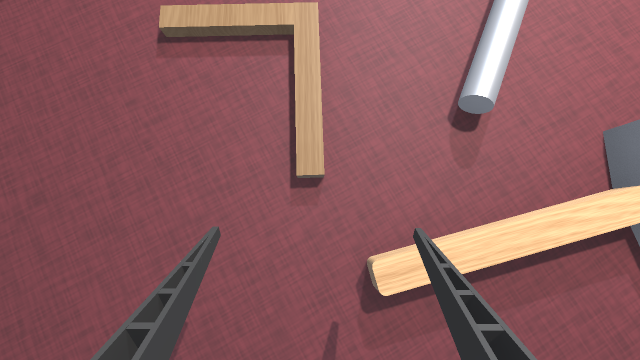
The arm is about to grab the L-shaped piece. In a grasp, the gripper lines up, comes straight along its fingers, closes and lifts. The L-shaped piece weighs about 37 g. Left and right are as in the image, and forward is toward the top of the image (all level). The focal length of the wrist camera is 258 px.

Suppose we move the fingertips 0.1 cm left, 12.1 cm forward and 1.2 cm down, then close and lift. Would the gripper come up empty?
Yes
